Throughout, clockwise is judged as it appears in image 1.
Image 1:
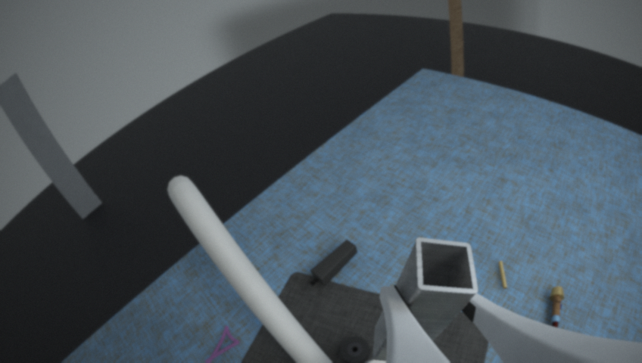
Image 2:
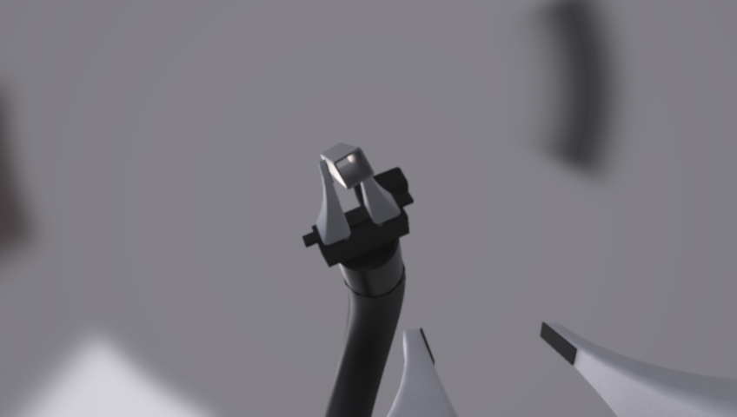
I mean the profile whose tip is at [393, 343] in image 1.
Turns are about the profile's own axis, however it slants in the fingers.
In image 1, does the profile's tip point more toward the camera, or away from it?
Away

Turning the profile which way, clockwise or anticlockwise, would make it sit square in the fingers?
Anticlockwise
